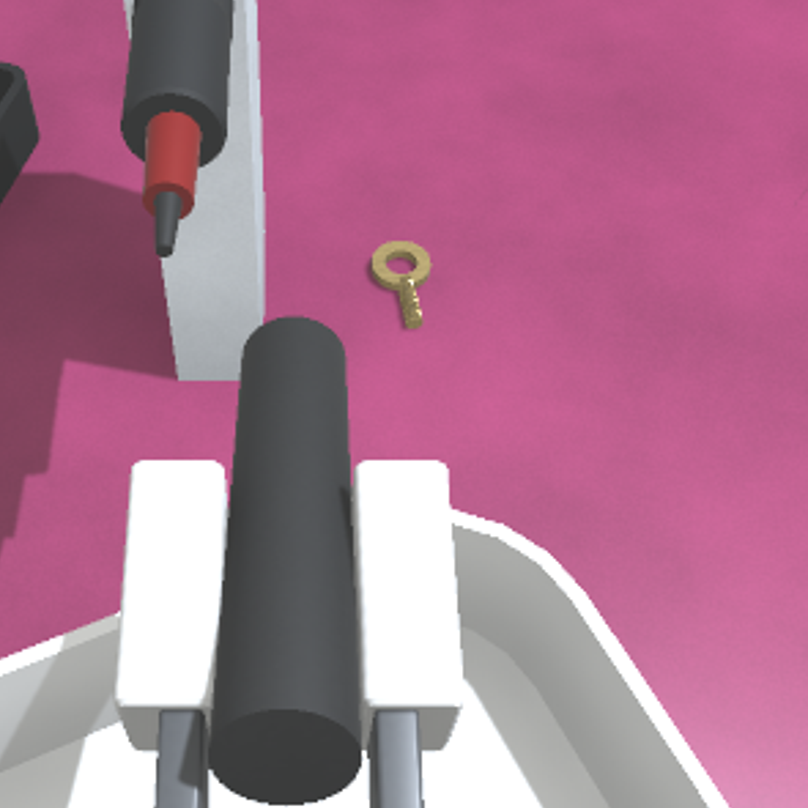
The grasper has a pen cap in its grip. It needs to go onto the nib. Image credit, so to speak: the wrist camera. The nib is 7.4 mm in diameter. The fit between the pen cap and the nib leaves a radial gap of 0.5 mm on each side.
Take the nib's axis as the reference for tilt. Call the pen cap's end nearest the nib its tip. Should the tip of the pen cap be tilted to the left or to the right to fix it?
The tip should be tilted to the left.

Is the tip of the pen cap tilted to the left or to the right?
The tip is tilted to the right.

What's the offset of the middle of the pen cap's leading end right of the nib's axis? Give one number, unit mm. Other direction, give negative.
15.7

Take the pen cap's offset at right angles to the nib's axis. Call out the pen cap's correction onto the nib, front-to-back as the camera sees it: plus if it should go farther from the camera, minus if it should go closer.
+8.1 mm

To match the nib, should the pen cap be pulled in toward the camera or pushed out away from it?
Pushed out

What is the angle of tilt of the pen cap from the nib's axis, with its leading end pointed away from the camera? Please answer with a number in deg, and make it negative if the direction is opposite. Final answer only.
18

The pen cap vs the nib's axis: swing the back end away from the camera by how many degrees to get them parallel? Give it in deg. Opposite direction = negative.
18
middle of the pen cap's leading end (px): (293, 359)
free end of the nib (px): (164, 251)
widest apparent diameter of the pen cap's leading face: 104 px
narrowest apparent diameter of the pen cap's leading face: 87 px
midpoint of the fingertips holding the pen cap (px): (289, 495)
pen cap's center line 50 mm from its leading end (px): (285, 717)
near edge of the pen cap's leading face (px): (298, 314)
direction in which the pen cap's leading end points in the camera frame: [0.02, -0.64, 0.77]
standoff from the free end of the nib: 23.2 mm
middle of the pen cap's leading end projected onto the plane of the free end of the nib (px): (293, 210)
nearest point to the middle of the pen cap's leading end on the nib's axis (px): (152, 398)
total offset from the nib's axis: 17.7 mm
